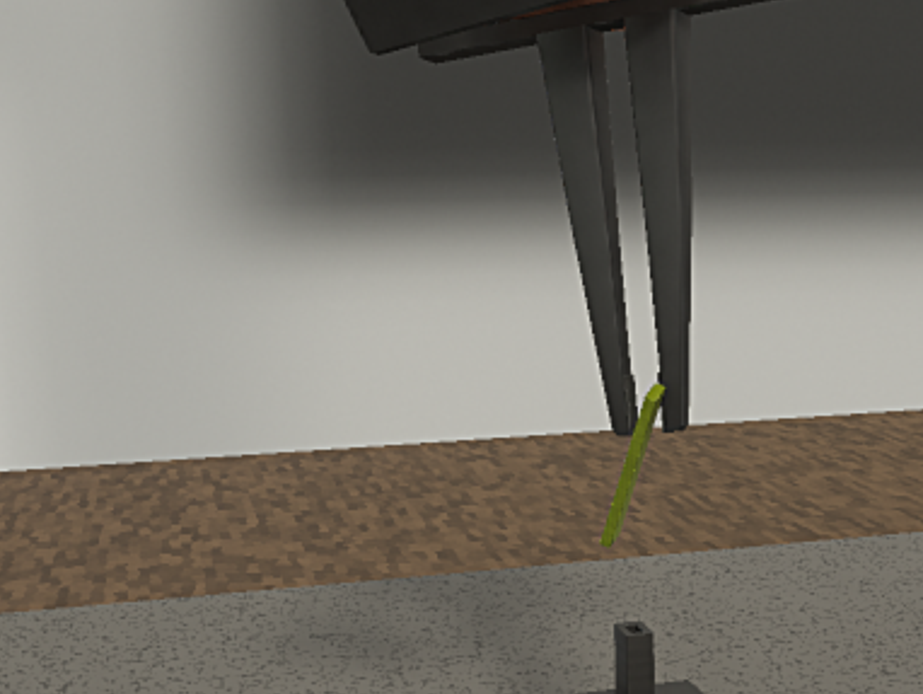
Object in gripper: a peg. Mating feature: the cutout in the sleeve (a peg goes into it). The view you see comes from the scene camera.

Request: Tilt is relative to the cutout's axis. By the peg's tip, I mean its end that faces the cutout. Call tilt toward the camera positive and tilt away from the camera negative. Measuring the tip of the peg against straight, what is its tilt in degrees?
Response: -29°
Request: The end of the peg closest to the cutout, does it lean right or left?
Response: It leans left.
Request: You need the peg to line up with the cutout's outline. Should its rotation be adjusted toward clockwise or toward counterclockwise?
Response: It should be adjusted toward counterclockwise.
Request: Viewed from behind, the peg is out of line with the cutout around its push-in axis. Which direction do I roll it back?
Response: Counterclockwise
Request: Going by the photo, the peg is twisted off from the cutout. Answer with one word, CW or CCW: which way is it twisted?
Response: CW
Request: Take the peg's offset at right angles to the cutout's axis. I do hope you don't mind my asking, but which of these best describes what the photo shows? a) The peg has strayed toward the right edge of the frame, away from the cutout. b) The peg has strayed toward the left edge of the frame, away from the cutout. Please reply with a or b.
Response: b
